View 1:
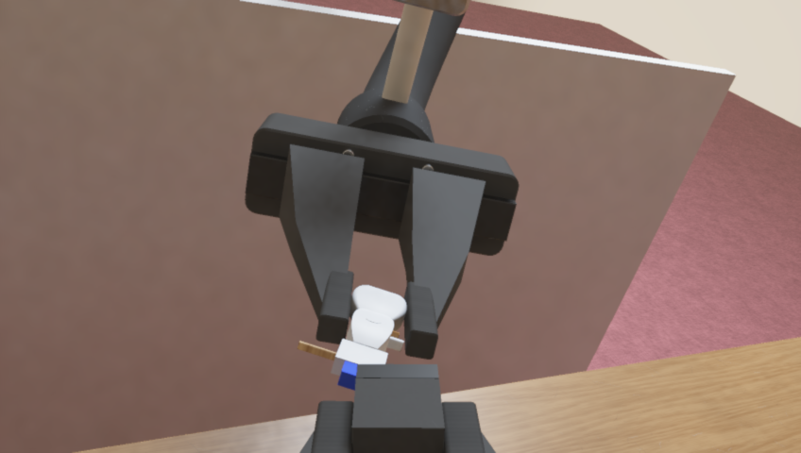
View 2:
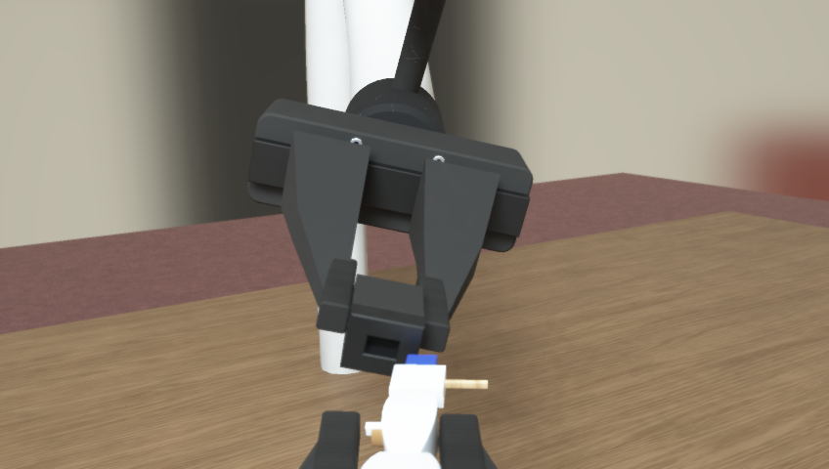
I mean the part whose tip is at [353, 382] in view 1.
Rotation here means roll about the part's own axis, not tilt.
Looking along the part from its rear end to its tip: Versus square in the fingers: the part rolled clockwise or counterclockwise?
counterclockwise
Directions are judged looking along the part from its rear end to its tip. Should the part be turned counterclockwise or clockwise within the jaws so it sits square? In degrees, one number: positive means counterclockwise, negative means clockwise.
-6
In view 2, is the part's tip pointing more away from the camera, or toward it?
away
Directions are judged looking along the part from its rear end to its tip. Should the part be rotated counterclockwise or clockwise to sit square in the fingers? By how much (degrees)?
6° clockwise
